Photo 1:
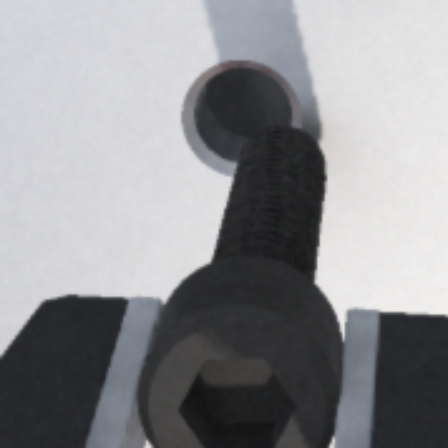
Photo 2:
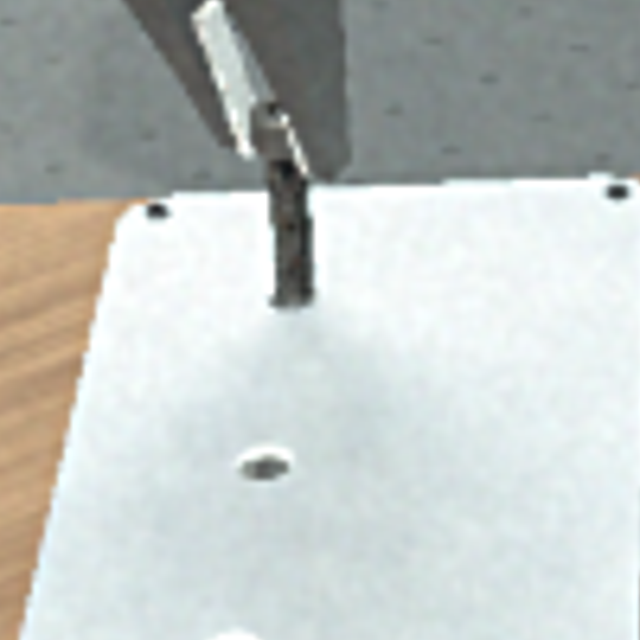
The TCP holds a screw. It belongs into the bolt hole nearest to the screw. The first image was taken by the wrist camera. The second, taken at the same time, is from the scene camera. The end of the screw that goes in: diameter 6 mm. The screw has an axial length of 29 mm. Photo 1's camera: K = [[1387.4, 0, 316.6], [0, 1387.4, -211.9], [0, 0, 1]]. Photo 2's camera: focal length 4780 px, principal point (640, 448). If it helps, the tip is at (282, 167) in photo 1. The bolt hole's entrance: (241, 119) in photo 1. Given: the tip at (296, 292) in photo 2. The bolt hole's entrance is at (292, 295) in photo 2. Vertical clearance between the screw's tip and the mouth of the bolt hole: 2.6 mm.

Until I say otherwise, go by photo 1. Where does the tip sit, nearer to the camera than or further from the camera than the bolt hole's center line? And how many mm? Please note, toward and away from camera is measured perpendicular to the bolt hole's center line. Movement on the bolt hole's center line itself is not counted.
further, 1.1 mm
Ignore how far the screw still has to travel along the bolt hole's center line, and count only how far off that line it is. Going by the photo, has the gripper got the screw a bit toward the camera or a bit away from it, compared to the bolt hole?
A bit away from the camera, 1.1 mm.
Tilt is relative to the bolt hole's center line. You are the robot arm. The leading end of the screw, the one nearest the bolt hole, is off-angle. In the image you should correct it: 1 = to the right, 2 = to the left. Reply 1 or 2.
1
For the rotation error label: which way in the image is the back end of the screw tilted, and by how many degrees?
Right, 2°
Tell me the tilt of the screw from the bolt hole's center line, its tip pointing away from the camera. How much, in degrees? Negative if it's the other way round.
1
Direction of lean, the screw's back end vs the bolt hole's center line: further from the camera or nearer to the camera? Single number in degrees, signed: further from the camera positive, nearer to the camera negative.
-1
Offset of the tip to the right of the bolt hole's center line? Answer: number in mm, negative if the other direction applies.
3.7
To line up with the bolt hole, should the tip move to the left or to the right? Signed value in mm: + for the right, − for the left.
-3.7
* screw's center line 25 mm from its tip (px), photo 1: (246, 360)
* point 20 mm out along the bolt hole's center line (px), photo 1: (189, 245)
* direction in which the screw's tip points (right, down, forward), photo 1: [0.05, -0.10, 0.99]
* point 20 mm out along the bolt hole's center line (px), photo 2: (277, 170)
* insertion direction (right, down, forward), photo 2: [0.06, 0.85, 0.52]
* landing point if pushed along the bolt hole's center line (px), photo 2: (298, 308)
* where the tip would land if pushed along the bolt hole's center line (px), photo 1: (287, 152)
